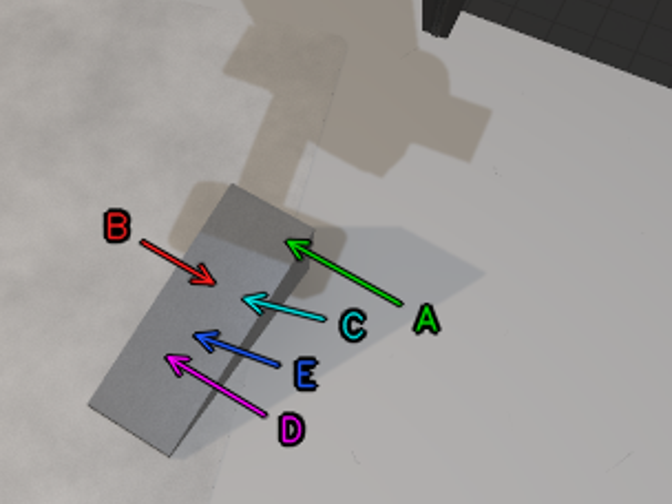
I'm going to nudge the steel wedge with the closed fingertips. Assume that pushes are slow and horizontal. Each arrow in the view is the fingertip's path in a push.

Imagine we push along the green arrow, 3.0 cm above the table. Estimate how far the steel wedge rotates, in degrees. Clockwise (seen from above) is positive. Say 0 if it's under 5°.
-10
